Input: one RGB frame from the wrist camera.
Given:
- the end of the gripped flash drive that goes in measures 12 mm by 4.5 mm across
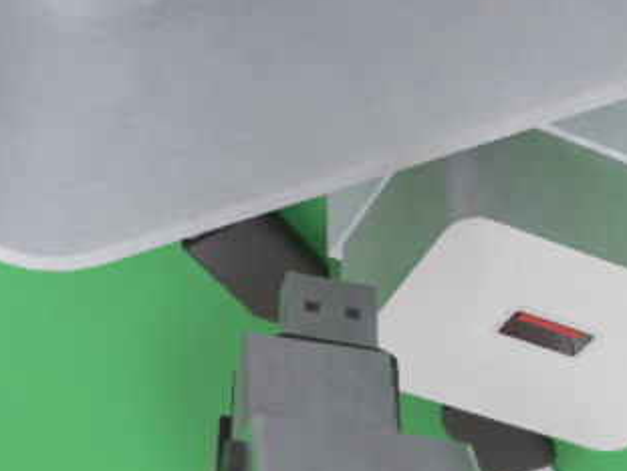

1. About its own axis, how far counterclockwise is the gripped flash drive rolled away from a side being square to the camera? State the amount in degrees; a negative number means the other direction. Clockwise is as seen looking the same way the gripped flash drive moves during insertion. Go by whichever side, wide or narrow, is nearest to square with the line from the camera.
-13.4
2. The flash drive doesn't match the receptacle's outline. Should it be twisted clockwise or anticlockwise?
clockwise
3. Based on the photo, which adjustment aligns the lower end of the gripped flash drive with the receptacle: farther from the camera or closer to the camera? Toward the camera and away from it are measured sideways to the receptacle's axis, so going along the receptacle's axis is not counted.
farther
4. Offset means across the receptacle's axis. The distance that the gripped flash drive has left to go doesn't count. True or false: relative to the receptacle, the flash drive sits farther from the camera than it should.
False
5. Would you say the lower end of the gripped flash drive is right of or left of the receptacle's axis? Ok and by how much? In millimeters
28.2 mm left
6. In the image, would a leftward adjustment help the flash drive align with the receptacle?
No
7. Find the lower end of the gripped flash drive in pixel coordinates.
(328, 289)
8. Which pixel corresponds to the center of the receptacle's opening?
(546, 334)
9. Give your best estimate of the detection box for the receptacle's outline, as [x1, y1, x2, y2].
[496, 309, 596, 357]
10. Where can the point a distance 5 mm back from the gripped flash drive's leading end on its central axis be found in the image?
(328, 317)
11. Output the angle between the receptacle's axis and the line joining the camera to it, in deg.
50.9
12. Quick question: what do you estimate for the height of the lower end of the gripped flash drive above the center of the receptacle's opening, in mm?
2.1
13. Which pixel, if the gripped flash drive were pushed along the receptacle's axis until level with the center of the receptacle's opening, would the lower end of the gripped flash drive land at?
(328, 277)
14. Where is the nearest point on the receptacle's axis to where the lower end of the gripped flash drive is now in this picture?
(547, 345)
